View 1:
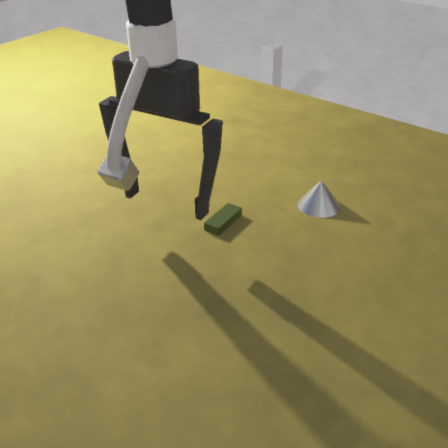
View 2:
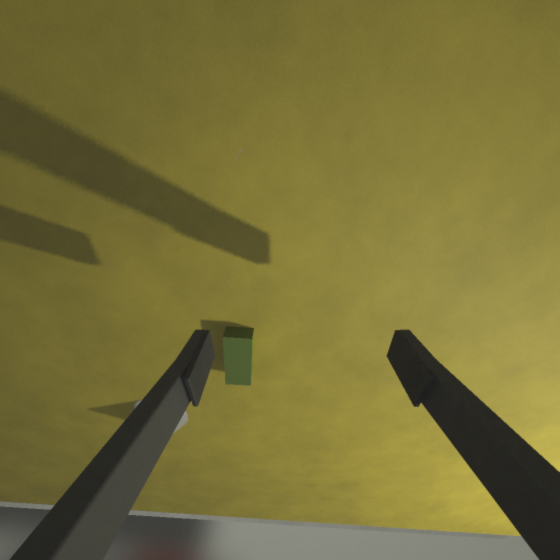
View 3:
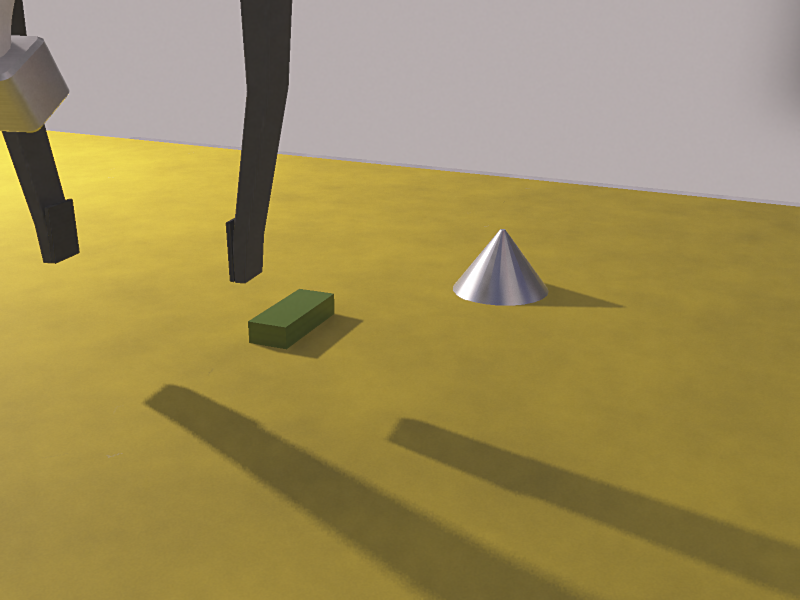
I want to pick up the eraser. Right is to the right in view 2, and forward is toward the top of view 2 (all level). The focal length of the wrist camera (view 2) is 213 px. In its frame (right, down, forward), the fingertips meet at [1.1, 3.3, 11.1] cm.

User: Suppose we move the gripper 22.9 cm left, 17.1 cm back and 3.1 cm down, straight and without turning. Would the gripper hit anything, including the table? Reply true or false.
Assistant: true

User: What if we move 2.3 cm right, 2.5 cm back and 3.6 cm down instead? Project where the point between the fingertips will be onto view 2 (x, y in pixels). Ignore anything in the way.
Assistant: [327, 331]

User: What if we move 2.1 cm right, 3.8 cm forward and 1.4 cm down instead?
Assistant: [346, 265]

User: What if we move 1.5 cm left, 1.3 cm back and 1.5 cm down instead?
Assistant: [272, 340]

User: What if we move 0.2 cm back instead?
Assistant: [300, 345]

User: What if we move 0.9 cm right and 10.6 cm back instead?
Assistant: [305, 445]
